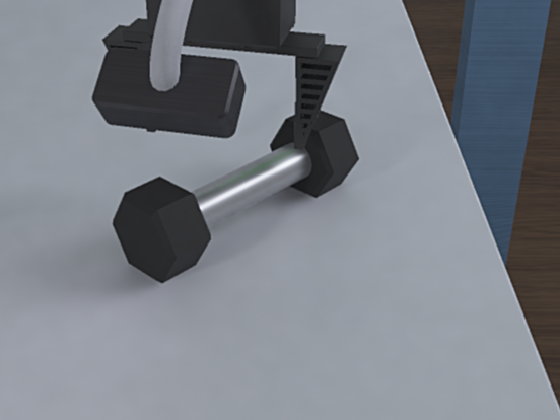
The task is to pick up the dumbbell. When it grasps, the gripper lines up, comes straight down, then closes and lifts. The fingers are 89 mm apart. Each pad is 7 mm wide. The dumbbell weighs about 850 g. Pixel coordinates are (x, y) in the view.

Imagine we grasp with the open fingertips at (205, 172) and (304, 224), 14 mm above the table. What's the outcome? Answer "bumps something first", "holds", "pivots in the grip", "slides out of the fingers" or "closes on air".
holds
